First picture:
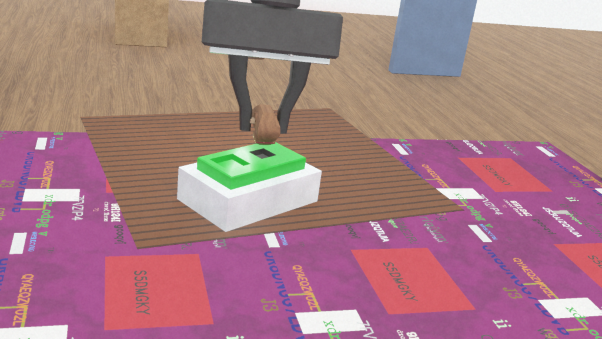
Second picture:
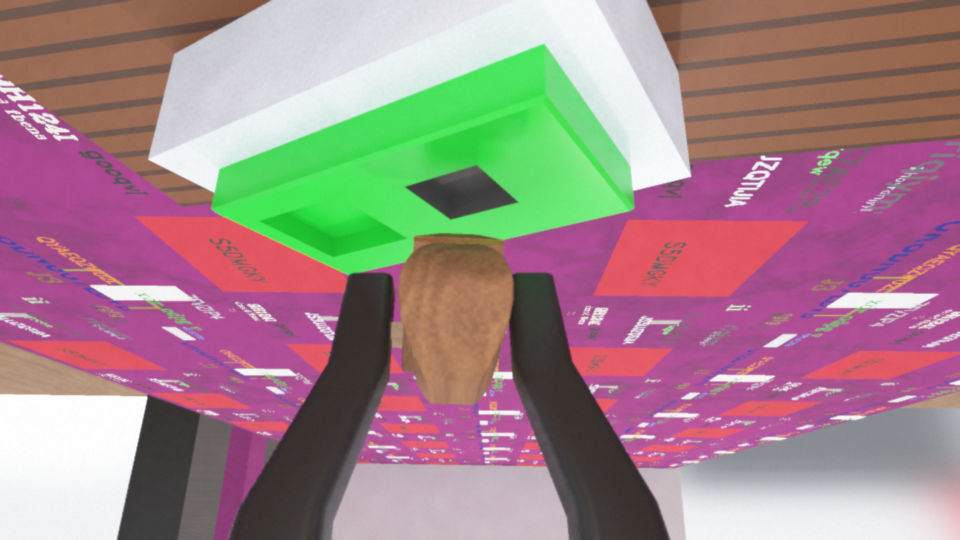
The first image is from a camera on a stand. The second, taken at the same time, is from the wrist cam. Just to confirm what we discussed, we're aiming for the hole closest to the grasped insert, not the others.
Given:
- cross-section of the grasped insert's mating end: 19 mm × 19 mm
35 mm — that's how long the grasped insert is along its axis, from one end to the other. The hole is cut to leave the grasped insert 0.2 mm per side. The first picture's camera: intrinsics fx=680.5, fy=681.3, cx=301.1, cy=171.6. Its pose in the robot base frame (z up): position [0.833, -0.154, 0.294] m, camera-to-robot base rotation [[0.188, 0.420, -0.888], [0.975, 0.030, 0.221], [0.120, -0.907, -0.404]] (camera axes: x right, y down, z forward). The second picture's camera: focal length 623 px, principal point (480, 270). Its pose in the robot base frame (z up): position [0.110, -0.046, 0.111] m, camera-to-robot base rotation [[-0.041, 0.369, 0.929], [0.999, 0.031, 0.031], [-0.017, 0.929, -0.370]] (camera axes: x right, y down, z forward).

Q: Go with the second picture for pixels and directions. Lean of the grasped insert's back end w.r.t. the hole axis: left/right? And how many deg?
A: left, 1°
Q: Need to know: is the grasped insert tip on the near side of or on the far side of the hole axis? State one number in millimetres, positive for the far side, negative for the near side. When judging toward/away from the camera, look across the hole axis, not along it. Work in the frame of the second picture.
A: 1.6
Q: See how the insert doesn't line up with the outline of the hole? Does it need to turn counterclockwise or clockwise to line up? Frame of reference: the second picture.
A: counterclockwise
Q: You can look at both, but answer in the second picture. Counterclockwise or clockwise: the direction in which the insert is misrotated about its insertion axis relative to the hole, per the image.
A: clockwise
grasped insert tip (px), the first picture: (263, 143)
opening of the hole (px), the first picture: (262, 153)
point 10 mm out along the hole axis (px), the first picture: (263, 143)
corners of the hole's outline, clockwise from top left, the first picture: (248, 151), (263, 148), (276, 155), (261, 159)
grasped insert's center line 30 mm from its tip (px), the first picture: (266, 113)
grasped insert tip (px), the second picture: (459, 241)
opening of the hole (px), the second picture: (462, 194)
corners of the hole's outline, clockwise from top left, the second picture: (403, 186), (476, 164), (519, 202), (450, 219)
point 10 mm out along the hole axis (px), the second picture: (461, 233)
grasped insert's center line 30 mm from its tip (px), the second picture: (453, 370)
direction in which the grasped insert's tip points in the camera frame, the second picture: [0.03, -0.92, 0.38]
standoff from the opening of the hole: 11.2 mm
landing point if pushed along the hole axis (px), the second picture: (460, 198)
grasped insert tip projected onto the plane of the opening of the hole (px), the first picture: (262, 154)
